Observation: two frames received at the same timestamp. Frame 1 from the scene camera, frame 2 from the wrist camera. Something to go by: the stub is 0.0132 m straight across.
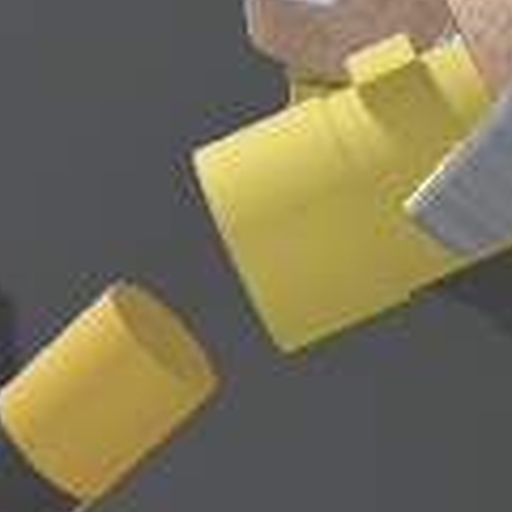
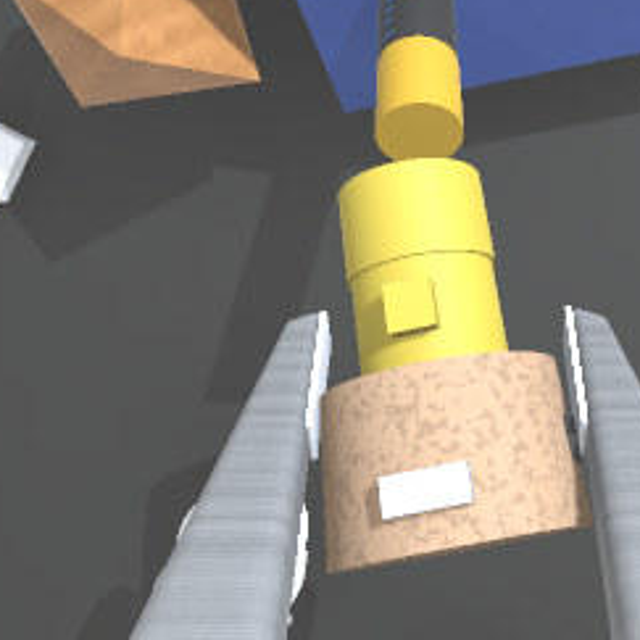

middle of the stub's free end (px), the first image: (163, 337)
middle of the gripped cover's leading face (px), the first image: (238, 253)
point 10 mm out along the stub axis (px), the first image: (241, 264)
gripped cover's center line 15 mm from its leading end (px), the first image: (391, 183)
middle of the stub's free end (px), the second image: (419, 134)
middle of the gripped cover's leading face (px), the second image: (409, 186)
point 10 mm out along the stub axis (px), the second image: (420, 186)
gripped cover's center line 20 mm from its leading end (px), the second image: (430, 333)
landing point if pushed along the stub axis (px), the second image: (408, 128)
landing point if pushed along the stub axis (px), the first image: (152, 334)
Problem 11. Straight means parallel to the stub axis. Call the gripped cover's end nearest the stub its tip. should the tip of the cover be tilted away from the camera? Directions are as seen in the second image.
yes
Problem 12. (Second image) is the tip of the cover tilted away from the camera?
no
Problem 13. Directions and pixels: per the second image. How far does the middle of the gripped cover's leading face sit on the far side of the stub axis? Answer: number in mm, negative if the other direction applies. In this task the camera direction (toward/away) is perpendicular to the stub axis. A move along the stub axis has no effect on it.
-1.3
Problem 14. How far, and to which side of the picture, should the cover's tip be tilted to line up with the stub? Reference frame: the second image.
7° to the right
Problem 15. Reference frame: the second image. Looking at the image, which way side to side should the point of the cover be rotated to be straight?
Right
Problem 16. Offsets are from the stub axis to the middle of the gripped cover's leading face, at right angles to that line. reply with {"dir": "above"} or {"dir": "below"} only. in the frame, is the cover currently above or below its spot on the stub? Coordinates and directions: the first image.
{"dir": "above"}
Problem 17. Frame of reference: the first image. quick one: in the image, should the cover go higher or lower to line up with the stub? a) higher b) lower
b
